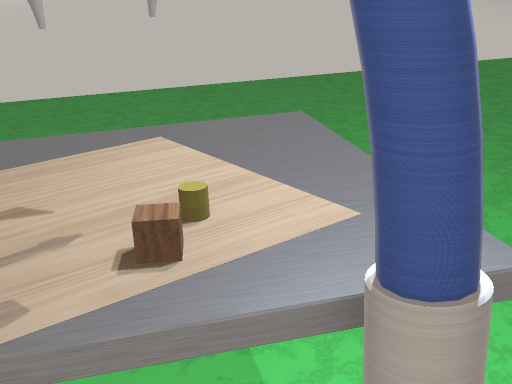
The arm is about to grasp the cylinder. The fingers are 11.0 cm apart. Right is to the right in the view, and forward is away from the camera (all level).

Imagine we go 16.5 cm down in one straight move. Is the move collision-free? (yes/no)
yes
